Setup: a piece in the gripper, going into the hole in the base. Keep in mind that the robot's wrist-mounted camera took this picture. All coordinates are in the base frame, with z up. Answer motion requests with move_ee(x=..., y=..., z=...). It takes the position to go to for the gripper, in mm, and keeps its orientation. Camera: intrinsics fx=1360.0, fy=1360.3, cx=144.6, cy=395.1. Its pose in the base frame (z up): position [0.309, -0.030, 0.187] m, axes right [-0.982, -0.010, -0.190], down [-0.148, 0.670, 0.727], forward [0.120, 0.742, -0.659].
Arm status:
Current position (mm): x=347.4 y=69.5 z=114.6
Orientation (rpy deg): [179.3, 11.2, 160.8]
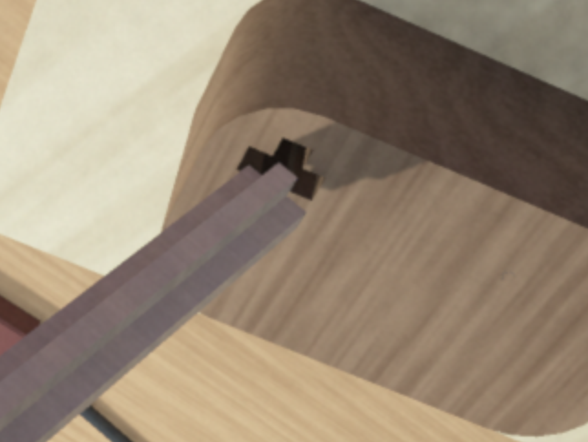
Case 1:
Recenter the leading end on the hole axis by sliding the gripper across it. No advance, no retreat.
move_ee(x=347.2, y=70.3, z=114.6)
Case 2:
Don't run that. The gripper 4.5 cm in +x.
move_ee(x=392.4, y=69.5, z=114.6)
